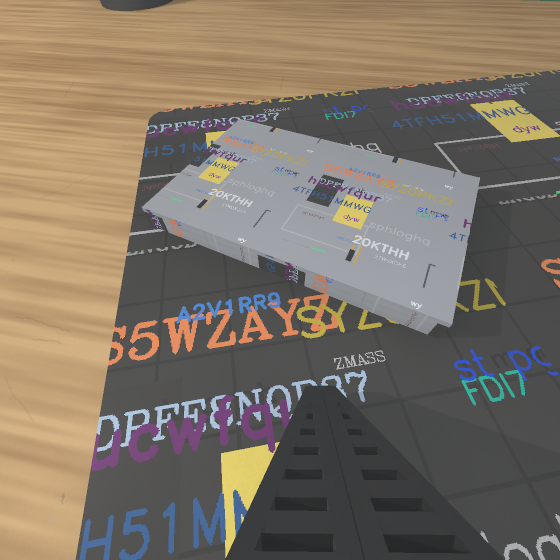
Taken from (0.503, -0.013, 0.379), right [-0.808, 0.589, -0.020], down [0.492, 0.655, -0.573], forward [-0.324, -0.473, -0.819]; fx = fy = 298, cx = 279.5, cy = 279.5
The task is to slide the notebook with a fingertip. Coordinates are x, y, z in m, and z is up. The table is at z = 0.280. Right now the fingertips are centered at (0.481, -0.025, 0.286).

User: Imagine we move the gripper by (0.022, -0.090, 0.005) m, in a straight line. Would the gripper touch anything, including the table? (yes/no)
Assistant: no

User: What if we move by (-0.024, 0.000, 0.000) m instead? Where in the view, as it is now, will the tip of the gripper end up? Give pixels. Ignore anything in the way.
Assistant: (376, 348)
